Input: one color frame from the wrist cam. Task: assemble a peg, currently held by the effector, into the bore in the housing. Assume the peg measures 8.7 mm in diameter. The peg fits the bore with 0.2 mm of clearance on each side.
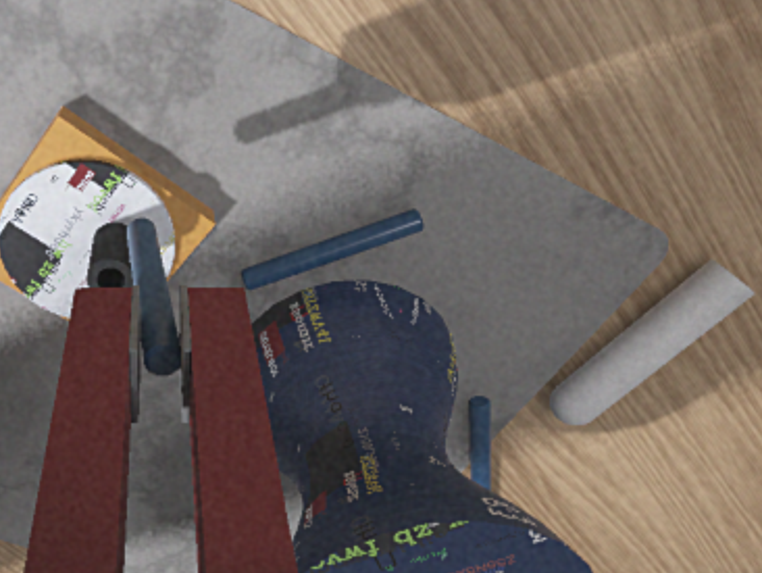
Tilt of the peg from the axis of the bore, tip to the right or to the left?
left
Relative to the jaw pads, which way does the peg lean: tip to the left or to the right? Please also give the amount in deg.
5° left
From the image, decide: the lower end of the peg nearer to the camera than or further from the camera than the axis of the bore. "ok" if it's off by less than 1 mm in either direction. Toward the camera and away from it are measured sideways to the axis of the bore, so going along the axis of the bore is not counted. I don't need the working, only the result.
nearer
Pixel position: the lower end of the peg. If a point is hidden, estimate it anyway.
[141, 229]
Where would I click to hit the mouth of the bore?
[111, 280]
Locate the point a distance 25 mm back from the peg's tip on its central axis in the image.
[148, 270]
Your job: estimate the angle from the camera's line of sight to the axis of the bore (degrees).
30
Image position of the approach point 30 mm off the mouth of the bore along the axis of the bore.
[105, 333]
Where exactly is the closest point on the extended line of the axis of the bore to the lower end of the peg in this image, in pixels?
[110, 287]
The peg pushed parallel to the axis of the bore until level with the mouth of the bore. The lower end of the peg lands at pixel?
[141, 222]
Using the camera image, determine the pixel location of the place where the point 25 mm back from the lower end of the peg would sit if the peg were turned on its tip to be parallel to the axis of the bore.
[139, 271]
